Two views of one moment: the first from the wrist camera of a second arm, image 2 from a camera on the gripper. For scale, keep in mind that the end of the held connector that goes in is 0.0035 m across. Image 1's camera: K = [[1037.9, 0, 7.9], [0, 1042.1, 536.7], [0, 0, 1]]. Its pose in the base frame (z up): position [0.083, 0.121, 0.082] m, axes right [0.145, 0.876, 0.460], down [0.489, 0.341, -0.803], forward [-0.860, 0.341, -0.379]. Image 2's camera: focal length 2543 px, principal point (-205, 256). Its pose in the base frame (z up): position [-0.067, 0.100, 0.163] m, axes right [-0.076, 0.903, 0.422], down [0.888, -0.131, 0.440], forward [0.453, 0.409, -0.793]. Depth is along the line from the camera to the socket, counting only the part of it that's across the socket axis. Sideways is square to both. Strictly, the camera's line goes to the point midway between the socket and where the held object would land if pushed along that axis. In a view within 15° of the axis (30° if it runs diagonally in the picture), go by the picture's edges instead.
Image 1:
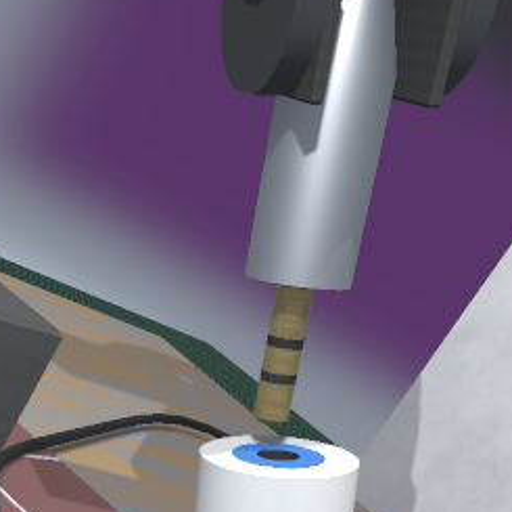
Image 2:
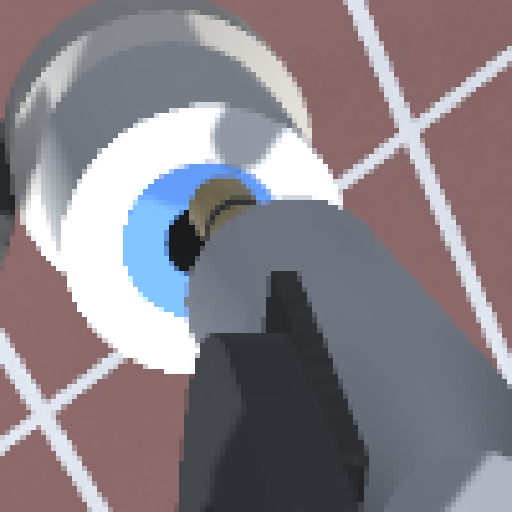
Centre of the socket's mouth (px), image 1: (278, 455)
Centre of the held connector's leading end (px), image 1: (269, 421)
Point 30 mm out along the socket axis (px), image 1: (313, 131)
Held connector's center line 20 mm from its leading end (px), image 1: (309, 216)
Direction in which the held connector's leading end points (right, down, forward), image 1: [-0.10, 0.93, 0.36]
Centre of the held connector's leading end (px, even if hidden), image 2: (218, 203)
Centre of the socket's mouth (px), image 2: (203, 241)
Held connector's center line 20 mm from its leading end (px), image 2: (322, 341)
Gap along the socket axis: 2.7 mm
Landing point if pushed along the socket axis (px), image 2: (210, 189)
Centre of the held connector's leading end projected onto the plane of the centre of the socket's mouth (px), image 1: (267, 447)

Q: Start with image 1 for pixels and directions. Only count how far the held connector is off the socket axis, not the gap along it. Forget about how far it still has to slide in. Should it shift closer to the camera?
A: Yes

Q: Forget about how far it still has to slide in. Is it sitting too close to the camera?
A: No

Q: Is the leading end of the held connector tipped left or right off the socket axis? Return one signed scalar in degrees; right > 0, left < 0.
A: -5

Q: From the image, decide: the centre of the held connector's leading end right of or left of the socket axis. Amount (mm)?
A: 1.2 mm left

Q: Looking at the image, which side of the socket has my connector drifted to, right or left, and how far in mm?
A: Left, 1.2 mm

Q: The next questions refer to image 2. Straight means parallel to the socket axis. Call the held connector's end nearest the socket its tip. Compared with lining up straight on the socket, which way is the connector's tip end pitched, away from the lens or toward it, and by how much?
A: Toward the lens, 4°

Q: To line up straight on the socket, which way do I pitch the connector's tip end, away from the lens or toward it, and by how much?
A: Away from the lens, 4°
